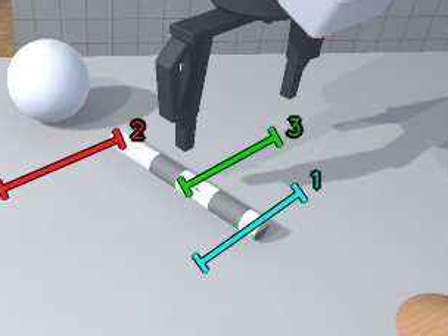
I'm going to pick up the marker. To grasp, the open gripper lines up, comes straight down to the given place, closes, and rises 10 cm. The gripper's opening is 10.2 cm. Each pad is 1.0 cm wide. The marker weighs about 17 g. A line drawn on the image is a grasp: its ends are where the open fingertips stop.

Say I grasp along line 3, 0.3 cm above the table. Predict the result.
A finger hits the marker on the way in.
